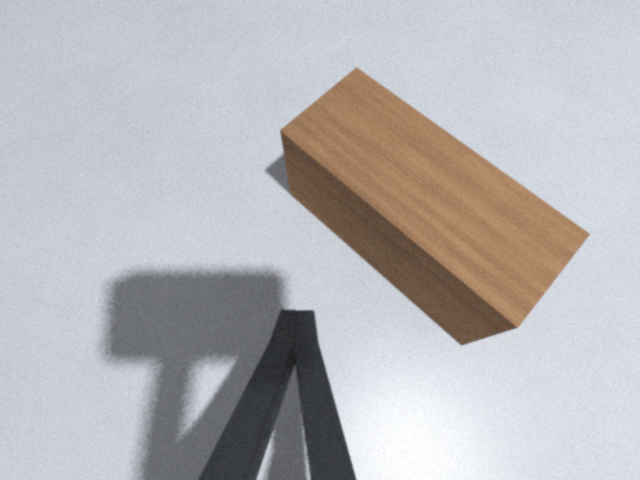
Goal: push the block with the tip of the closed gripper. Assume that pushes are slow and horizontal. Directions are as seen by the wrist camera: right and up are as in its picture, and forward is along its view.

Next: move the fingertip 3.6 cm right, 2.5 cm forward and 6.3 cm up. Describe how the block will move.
It slides, and turns clockwise by about 30° (seen from above).

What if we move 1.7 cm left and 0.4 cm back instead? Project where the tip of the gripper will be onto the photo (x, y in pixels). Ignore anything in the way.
(251, 324)

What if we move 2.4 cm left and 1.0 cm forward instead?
(239, 317)
